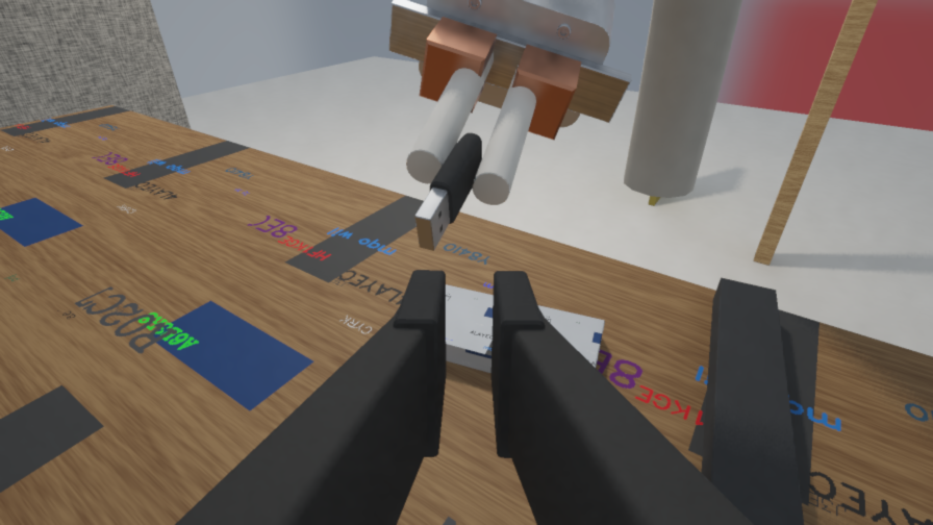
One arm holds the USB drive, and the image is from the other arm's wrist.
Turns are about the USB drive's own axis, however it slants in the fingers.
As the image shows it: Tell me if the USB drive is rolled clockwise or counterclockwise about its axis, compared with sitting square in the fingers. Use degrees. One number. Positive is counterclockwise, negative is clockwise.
13

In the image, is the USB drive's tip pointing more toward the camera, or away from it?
toward
